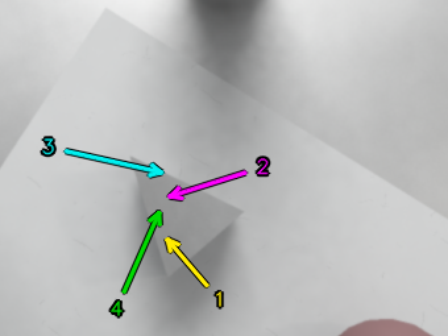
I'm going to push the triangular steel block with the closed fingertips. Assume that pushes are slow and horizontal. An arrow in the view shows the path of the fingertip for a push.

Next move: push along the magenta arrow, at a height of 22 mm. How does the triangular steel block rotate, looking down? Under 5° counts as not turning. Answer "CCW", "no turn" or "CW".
CCW
